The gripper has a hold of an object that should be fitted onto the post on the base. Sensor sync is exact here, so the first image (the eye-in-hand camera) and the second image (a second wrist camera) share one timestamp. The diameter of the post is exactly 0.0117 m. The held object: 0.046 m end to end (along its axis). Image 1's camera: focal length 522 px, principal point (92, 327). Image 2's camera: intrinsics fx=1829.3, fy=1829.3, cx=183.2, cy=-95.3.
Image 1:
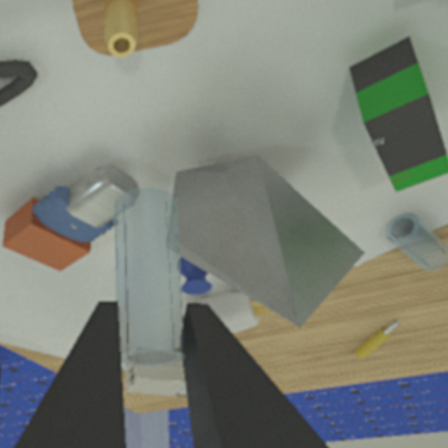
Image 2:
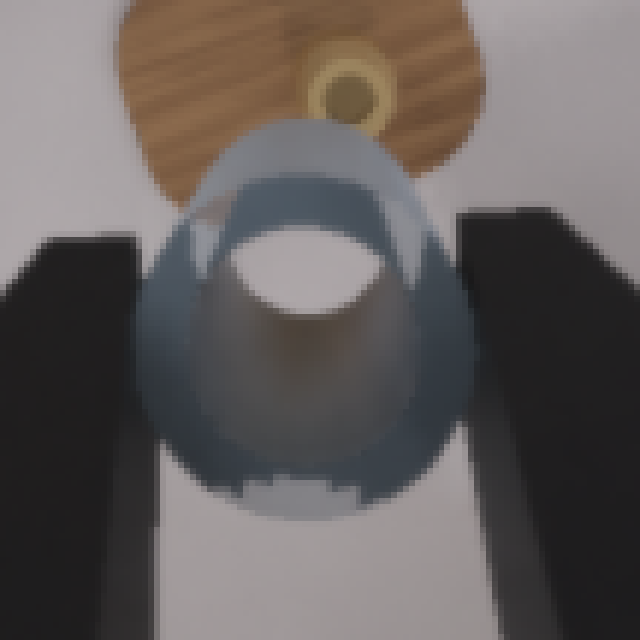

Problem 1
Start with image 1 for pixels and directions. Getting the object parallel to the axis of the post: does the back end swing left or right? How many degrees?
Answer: left, 1°
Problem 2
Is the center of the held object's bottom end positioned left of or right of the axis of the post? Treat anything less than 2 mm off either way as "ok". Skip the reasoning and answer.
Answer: right
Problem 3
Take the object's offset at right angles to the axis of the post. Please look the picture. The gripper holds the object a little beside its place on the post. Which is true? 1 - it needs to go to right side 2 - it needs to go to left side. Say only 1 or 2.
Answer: 2
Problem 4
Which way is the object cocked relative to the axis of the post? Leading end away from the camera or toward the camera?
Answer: toward
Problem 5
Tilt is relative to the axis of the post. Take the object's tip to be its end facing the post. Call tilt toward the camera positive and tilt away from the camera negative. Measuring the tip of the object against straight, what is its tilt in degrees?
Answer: +6°
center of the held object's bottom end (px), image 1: (144, 204)
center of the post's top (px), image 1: (121, 45)
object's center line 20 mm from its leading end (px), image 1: (147, 268)
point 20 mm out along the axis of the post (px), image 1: (121, 87)
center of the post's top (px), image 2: (349, 99)
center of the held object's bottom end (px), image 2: (306, 233)
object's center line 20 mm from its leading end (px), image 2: (305, 272)
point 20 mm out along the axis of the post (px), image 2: (359, 129)
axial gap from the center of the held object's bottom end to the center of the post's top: 66.1 mm
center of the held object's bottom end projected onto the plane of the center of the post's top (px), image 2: (290, 101)
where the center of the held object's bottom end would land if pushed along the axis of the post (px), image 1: (141, 46)
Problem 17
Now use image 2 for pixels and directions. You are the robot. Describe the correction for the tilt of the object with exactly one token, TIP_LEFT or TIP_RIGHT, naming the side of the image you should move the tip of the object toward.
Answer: TIP_LEFT
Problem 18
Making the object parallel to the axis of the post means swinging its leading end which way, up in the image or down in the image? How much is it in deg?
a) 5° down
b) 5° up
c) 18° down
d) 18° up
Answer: b
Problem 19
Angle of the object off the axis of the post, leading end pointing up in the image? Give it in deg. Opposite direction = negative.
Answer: -5
